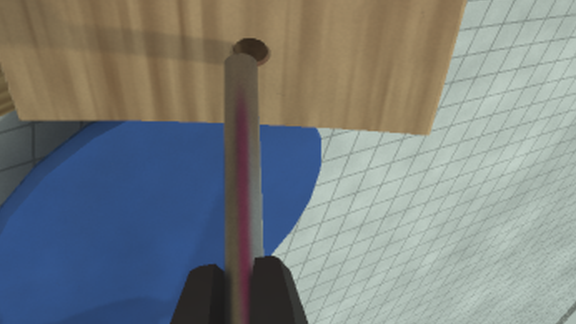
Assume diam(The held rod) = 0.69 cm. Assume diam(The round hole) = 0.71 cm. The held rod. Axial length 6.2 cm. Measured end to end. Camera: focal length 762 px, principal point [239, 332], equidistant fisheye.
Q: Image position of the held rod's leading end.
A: [240, 61]
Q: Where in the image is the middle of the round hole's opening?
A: [250, 52]
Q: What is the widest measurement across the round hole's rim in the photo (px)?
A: 35
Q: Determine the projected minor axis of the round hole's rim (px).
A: 24
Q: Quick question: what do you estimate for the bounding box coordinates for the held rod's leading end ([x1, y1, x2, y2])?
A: [227, 53, 253, 70]
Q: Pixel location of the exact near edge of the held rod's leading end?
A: [241, 53]
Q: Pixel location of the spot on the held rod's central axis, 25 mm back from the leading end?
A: [242, 161]
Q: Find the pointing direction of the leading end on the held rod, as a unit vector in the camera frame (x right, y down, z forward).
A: [-0.01, -0.93, 0.37]
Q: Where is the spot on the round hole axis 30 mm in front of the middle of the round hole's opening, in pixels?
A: [240, 165]
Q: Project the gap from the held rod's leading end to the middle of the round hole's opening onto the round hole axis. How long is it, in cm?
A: 0.18 cm
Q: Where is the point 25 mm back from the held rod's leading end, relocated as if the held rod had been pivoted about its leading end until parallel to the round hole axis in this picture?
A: [231, 155]
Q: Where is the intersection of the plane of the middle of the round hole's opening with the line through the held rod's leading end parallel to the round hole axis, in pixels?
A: [241, 55]
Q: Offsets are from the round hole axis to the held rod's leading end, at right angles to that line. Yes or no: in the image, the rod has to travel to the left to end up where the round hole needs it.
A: No
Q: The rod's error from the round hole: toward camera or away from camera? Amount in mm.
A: Away from camera, 1.1 mm.
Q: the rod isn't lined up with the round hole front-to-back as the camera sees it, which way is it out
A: back, away from the camera
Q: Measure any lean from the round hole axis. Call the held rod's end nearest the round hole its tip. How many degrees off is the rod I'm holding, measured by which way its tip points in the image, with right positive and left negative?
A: -5°
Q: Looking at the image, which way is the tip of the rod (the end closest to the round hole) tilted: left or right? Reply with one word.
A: left
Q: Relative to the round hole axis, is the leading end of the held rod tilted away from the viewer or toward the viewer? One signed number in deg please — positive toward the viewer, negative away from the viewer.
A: 4
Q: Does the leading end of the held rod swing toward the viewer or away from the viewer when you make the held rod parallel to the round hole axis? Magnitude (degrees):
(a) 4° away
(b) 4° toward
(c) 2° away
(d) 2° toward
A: a
